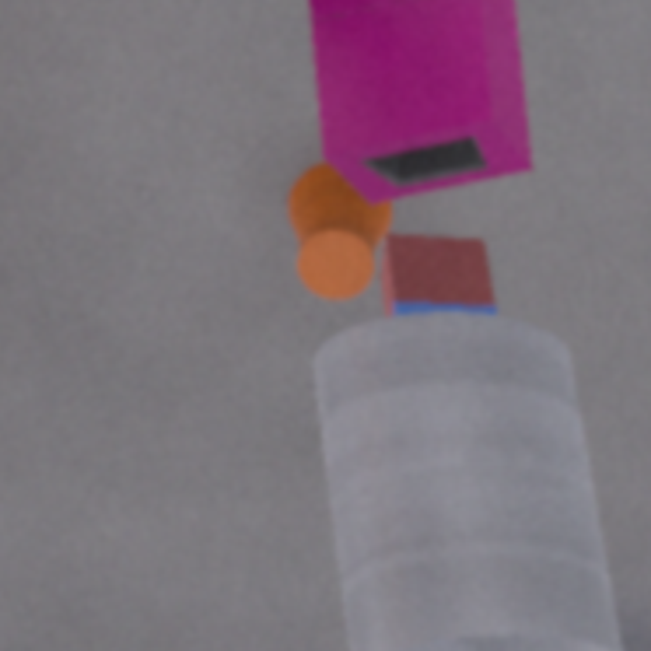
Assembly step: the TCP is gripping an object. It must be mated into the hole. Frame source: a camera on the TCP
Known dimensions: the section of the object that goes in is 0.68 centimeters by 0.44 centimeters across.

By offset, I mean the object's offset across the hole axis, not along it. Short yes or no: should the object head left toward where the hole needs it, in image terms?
No
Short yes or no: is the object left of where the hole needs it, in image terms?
Yes
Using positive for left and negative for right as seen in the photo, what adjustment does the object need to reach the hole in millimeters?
-0.8 mm
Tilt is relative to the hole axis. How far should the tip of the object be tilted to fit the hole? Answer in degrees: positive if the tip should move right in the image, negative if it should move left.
+3°
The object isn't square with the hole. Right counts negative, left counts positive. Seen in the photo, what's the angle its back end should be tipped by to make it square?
3°
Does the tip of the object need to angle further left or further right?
Further right
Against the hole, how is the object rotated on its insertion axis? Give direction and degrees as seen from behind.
Clockwise 35°
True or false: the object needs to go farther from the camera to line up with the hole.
True
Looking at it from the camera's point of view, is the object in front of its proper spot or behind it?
front
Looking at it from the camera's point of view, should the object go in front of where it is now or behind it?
behind
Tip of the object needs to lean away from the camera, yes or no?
No
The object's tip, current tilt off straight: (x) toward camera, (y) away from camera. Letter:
y
